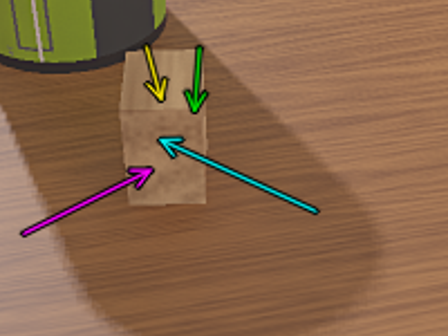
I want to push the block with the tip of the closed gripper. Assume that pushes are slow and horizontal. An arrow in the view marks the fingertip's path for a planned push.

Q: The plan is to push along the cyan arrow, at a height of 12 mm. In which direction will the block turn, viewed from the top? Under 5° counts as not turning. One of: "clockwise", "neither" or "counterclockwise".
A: clockwise
